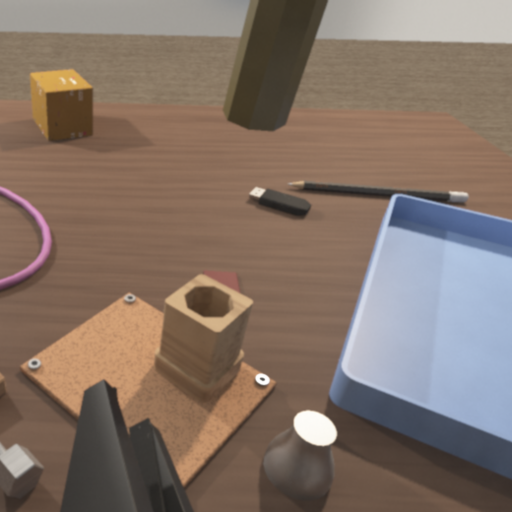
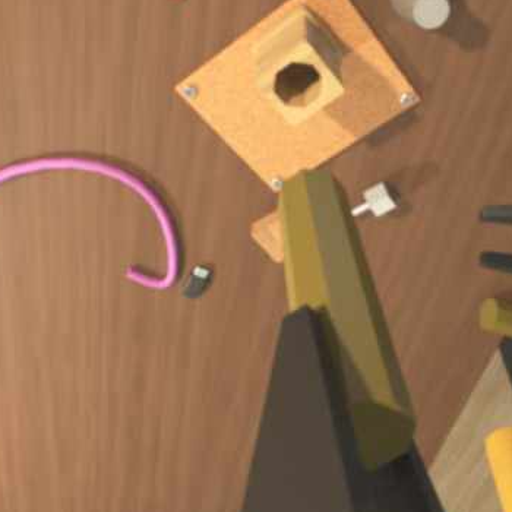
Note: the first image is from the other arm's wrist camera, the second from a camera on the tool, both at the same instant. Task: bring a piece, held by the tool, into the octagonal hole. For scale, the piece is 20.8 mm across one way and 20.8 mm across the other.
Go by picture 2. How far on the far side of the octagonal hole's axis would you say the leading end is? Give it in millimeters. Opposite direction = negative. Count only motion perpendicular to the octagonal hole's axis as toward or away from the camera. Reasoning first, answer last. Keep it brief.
Picture 2: leading end at (311, 197), octagonal hole at (298, 85)
Picture 1: leading end at (253, 117), octagonal hole at (209, 301)
Let g be the gap along the axis, d the offset away from picture 2's camera, and s the offset to the right in picture 2
s ≈ 2.8 mm
In picture 2 it looks 35.5 mm out along the axis: 0.43 g + 0.9 d - 0.01 s = 35.5
In picture 1 it looks 66.9 mm out along the axis: 0.77 g - 0.29 d - 0.56 s = 66.9
Solving: g = 88.0 mm, d = -2.5 mm
Answer: -2.5

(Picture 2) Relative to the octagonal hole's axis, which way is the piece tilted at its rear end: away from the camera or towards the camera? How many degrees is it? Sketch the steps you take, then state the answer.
Leading end at (311, 197)
50 mm back along its center line: (334, 305)
If it were straight, that would be at (317, 314)
The difference has a component of 7.7 px towards the camera
At about 2.82 px/mm, that's 7.7 / 2.82 = 2.7 mm
Its rear end leans asin(2.7 / 50) = 3° that way, so its leading end points away from the camera
Answer: 3° towards

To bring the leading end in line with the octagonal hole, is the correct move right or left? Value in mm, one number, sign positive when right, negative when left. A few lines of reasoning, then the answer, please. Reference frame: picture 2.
Leading end at (311, 197), octagonal hole at (298, 85)
Gap along the axis ≈ 87.7 mm
Pushed straight in, it lands at (305, 80)
Its miss has a component of 6.4 px right
Scale that way ≈ 2.27 px/mm
Offset = 6.4 / 2.27 = 2.8 mm
Answer: -2.8

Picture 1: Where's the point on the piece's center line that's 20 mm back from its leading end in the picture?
(270, 59)

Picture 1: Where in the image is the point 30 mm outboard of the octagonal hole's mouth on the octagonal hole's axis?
(219, 247)

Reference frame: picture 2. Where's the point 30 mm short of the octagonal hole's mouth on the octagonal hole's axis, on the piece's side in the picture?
(300, 118)

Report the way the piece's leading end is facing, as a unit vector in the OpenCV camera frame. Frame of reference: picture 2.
[-0.11, -0.51, 0.86]

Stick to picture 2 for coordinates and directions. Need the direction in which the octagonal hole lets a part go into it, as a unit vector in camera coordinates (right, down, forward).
[-0.03, -0.56, 0.83]

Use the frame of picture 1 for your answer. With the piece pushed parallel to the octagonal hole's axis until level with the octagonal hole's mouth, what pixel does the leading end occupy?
(216, 304)

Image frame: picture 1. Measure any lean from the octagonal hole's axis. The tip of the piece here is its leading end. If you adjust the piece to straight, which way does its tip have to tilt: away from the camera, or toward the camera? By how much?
Toward the camera, 3 degrees

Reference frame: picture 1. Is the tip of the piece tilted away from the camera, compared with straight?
Yes

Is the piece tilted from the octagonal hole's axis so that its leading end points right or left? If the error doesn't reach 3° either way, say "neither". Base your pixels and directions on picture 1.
Left

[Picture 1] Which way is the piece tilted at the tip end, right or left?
Left
